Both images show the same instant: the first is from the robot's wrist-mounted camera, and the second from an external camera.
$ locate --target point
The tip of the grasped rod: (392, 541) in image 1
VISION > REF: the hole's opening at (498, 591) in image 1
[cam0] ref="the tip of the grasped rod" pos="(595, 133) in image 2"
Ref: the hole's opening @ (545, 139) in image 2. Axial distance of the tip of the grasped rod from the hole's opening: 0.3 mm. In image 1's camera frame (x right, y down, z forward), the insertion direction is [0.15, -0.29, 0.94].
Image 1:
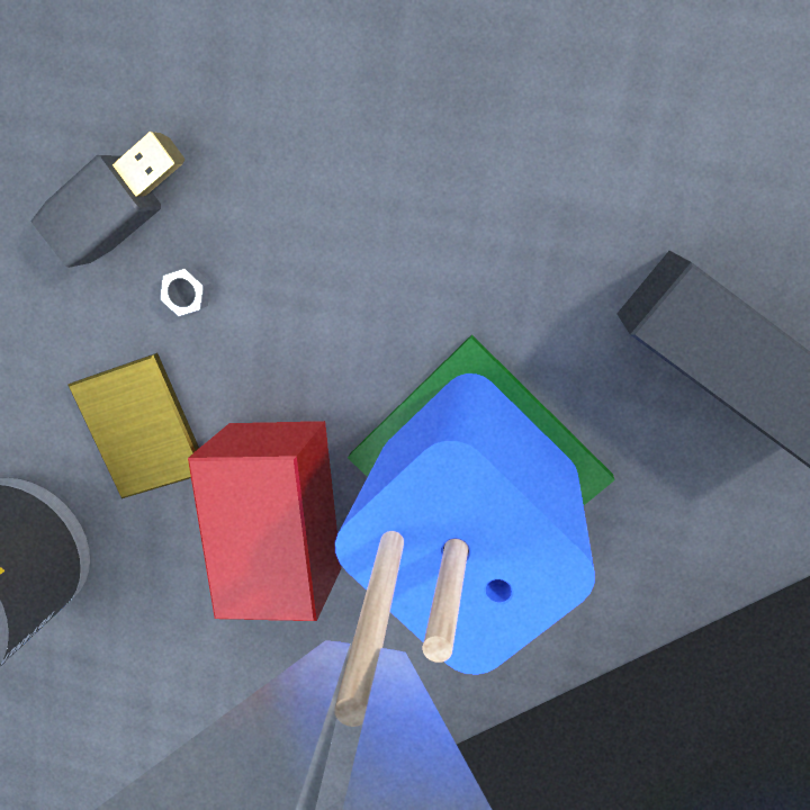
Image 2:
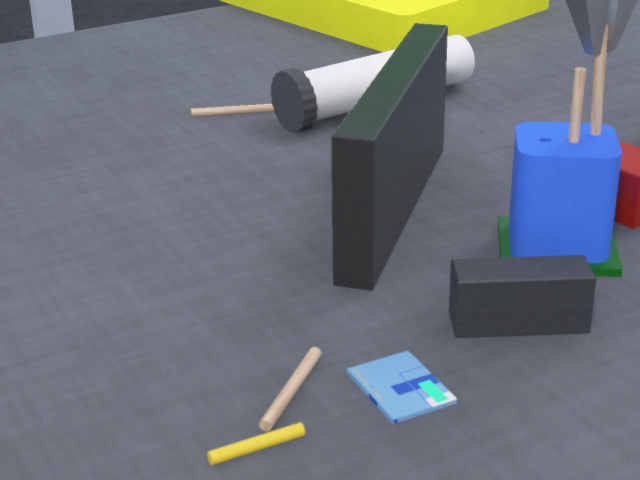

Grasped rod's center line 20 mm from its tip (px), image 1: (377, 602)
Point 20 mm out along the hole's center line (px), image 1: (493, 660)
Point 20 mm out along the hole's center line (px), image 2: (549, 91)
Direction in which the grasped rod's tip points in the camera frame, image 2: [0.07, 0.87, 0.50]
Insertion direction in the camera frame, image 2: [0.02, 0.88, 0.47]
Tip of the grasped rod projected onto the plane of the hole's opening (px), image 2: (595, 133)
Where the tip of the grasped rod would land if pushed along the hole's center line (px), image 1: (392, 541)
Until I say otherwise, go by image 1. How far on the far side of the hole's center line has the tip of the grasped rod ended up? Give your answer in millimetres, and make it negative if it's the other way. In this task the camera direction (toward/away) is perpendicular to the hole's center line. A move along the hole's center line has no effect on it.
-5.3
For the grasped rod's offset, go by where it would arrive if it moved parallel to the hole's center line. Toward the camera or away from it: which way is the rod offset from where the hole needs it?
Toward
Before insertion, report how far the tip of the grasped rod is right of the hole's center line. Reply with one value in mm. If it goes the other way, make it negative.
-20.3
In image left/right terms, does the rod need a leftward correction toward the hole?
No
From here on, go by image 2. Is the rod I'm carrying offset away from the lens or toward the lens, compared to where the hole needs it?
It's offset away from the lens.
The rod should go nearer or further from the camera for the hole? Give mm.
Nearer, 9.3 mm.
